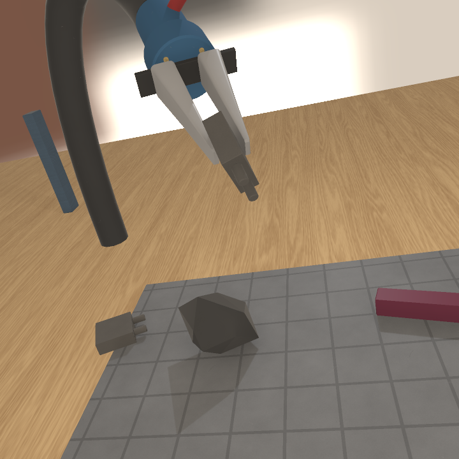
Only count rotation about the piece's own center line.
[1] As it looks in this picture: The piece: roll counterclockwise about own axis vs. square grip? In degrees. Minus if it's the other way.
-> 19
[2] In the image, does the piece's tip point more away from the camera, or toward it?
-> Toward
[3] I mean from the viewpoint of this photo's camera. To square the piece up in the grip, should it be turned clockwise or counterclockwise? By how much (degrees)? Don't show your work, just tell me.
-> 19° clockwise
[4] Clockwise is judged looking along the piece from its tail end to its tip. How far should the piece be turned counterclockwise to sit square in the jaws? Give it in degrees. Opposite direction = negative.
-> 19
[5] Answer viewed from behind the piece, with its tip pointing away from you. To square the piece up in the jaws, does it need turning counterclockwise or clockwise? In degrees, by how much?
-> 19° counterclockwise
